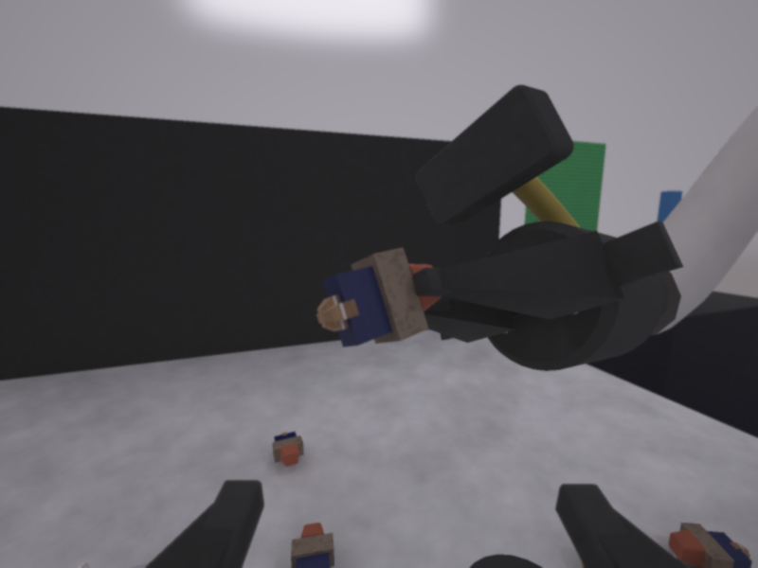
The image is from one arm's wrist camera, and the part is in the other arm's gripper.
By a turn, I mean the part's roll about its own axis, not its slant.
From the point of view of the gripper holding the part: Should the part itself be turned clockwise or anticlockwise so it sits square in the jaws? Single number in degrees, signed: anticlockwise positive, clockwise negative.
-8
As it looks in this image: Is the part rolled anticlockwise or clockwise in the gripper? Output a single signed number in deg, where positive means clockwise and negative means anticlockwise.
8
